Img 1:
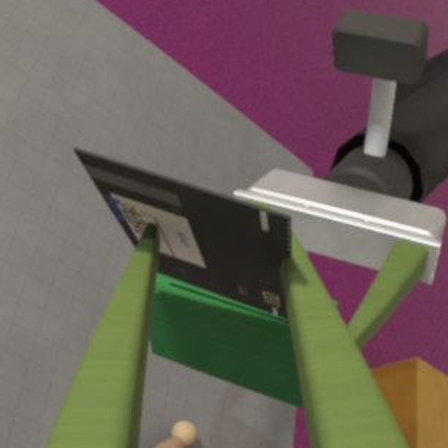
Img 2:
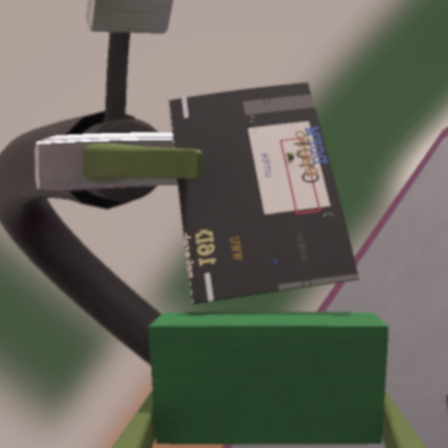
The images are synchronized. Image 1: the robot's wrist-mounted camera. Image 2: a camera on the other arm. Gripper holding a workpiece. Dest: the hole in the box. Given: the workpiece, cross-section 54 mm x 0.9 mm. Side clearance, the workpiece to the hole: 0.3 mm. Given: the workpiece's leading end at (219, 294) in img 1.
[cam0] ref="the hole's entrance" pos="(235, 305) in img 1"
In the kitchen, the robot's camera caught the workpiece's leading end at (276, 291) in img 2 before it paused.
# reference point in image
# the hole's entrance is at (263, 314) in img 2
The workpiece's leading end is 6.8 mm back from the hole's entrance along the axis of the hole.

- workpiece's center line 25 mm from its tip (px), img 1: (210, 270)
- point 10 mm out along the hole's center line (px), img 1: (235, 284)
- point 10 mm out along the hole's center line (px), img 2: (263, 282)
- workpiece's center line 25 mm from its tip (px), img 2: (264, 223)
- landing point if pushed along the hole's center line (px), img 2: (276, 312)
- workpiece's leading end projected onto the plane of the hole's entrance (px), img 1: (220, 308)

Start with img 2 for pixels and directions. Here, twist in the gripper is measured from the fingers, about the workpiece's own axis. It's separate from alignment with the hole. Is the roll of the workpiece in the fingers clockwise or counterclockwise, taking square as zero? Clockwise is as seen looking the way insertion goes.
clockwise

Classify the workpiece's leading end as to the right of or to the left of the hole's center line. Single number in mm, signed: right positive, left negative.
4

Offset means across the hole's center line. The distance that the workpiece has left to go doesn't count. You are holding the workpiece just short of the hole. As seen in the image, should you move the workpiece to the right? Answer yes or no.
No

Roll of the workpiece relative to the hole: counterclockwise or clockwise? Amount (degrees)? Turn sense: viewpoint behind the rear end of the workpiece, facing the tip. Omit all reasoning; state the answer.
3.0° counterclockwise

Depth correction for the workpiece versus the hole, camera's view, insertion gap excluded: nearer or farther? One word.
nearer

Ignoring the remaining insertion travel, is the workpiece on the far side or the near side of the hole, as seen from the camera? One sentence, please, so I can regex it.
It is on the far side.

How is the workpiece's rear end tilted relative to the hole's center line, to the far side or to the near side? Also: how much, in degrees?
29.1° to the far side

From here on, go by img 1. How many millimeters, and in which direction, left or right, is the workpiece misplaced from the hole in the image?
6 mm, left

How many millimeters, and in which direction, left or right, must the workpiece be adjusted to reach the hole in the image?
6 mm, right
